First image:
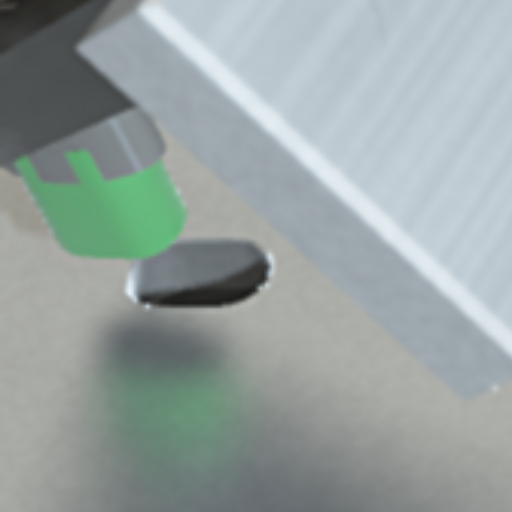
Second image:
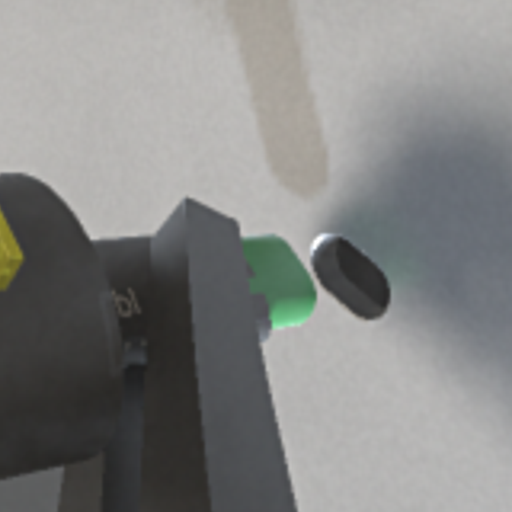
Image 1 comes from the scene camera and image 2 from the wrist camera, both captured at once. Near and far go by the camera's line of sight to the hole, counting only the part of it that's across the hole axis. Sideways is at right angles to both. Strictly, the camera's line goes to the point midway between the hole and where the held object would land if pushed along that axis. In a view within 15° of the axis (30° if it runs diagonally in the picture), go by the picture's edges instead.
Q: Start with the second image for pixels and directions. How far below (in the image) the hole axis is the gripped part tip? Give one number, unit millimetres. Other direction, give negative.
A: -2

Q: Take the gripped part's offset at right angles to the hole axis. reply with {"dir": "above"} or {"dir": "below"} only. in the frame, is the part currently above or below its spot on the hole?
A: {"dir": "above"}

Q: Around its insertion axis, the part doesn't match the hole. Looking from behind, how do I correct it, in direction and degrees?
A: Counter-clockwise by 11°

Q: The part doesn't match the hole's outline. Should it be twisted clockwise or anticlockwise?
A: anticlockwise

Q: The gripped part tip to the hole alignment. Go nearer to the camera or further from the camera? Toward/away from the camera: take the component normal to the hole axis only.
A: nearer

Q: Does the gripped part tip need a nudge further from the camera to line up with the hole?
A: no

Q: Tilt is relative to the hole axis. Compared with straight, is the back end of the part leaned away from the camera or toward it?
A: Away from the camera

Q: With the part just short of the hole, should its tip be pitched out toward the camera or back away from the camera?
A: Back away from the camera

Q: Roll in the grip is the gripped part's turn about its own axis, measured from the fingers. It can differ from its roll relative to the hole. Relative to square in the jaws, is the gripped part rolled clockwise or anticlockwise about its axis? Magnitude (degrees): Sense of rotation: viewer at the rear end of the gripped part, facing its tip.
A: 4° anticlockwise
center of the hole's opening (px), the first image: (199, 272)
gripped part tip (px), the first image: (124, 228)
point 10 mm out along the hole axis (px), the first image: (167, 170)
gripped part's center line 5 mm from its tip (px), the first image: (95, 177)
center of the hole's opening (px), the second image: (349, 277)
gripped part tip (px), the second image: (286, 278)
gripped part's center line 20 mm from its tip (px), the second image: (137, 296)
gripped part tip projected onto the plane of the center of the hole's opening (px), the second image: (318, 267)
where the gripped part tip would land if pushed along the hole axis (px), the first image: (143, 288)

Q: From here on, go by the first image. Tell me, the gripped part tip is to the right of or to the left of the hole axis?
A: left

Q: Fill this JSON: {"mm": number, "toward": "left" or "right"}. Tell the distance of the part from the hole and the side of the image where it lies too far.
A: {"mm": 4, "toward": "left"}
